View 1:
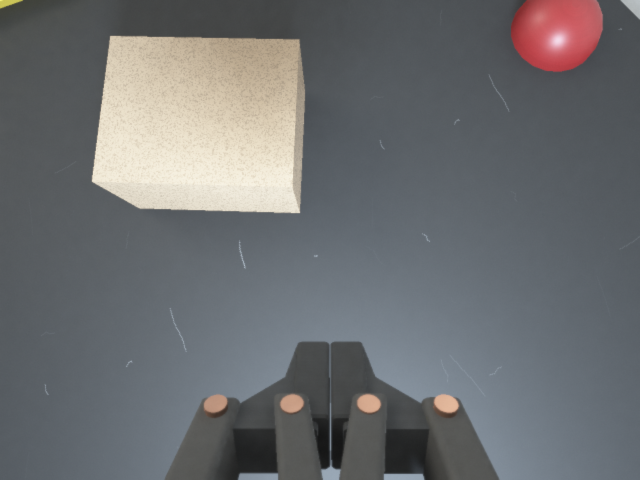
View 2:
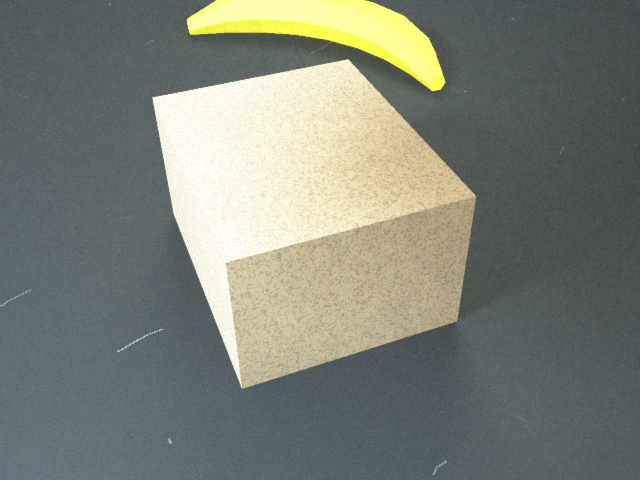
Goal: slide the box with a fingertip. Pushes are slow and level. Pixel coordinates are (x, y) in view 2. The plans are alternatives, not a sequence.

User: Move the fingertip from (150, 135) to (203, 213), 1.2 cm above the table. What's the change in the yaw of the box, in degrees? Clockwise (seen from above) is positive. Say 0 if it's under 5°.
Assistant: -23

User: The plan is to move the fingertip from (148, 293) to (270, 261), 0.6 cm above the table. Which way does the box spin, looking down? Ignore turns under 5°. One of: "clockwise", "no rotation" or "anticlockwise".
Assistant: no rotation

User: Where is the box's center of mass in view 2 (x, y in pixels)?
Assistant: (300, 206)
